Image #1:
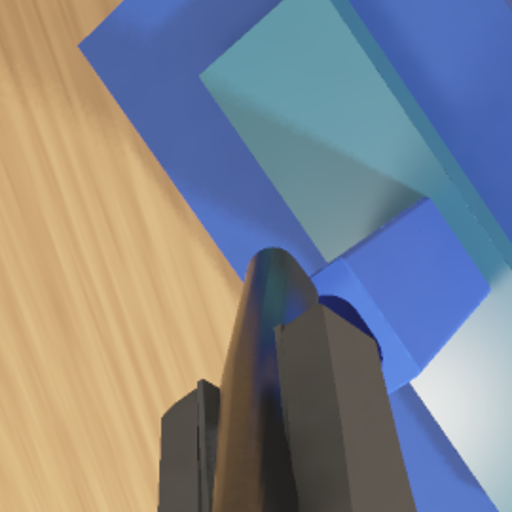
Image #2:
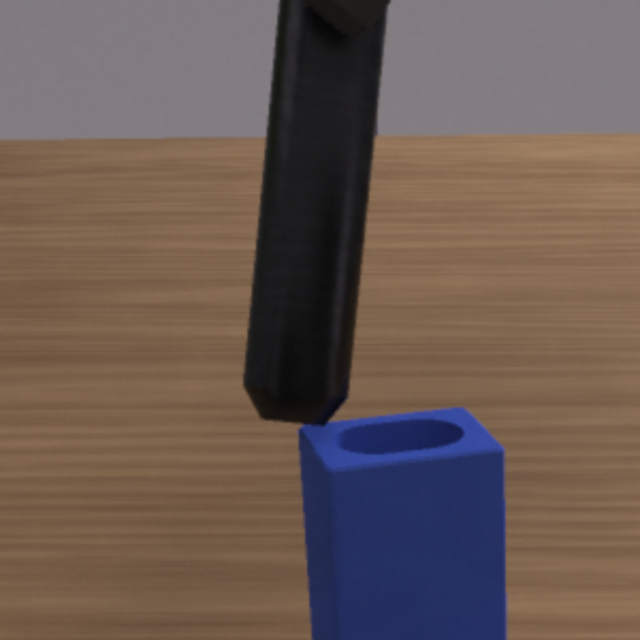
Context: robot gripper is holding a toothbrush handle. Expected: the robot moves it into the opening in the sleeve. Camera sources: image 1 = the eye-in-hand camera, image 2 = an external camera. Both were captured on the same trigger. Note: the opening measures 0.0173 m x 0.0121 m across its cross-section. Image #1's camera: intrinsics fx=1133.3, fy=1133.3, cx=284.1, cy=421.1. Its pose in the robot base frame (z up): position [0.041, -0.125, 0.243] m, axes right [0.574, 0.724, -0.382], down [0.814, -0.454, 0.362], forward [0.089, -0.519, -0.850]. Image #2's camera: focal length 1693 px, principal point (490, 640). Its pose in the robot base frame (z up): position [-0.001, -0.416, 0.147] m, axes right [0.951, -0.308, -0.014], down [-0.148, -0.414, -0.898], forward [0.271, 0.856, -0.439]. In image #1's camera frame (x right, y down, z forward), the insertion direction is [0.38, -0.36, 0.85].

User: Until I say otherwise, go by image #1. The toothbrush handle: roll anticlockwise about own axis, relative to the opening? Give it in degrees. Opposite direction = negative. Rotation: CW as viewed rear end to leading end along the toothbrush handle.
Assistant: -2
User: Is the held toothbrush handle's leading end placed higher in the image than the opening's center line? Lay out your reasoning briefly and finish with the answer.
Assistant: Leading end at (283, 278), opening at (339, 342)
Gap along the axis ≈ 3.5 mm
Pushed straight in, it lands at (291, 273)
Its miss has a component of 63.2 px toward the top of the picture
Scale that way ≈ 5.74 px/mm
Offset = 63.2 / 5.74 = 11.0 mm
=> Yes
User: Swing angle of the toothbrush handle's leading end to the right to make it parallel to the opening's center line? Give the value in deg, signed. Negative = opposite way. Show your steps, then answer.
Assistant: Leading end at (283, 278)
50 mm back along its center line: (269, 391)
If it were straight, that would be at (132, 379)
The difference has a component of 127.5 px to the right
At about 7.28 px/mm, that's 127.5 / 7.28 = 17.5 mm
Its rear end leans asin(17.5 / 50) = 20° that way, so its leading end points to the left
=> +20
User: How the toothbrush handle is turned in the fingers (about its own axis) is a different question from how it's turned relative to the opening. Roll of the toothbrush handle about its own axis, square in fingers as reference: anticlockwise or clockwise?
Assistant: Clockwise
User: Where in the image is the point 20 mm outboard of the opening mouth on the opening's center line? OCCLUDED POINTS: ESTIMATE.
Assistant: (294, 382)
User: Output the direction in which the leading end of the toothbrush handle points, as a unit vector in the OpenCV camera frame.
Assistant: [0.03, -0.40, 0.92]
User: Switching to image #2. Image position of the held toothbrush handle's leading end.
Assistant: (292, 422)
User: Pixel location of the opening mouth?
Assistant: (399, 436)
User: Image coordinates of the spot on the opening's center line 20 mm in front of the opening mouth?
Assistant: (393, 285)
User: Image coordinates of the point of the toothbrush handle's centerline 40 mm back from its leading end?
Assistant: (324, 103)
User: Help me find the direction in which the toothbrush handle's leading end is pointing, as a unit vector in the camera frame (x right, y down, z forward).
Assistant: [-0.11, 0.99, 0.12]
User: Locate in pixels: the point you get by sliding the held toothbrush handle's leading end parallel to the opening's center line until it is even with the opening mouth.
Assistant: (294, 448)
